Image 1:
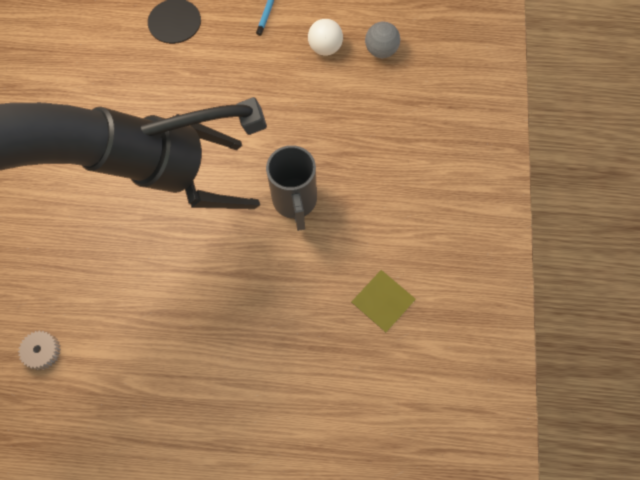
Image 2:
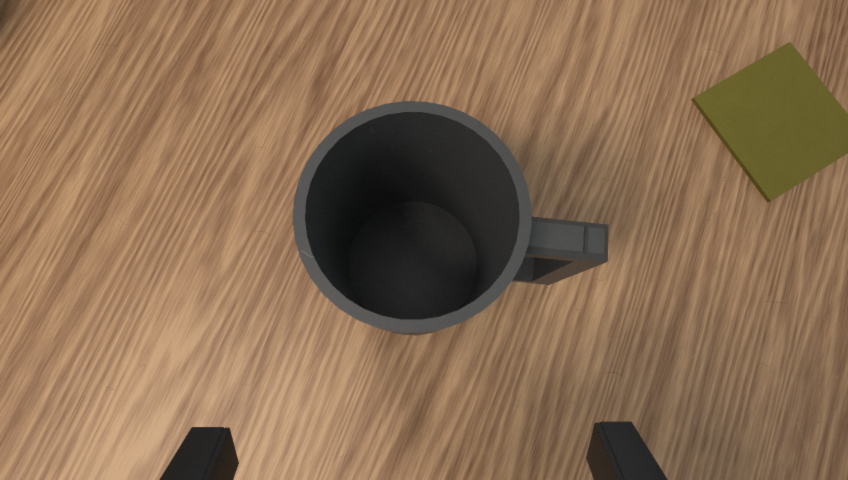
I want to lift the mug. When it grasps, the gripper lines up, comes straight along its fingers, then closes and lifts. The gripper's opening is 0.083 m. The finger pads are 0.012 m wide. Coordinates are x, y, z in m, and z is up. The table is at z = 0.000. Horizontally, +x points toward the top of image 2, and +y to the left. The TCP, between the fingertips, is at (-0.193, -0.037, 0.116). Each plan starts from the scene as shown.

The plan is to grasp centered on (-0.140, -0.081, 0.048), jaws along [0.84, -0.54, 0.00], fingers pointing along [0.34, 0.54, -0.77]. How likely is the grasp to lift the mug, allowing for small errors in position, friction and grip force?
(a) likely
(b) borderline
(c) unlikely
a

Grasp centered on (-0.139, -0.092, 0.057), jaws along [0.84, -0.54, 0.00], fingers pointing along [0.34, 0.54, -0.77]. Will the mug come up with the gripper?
Yes.

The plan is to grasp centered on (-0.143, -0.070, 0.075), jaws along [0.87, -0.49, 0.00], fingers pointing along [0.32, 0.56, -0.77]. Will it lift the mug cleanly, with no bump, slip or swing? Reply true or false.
true
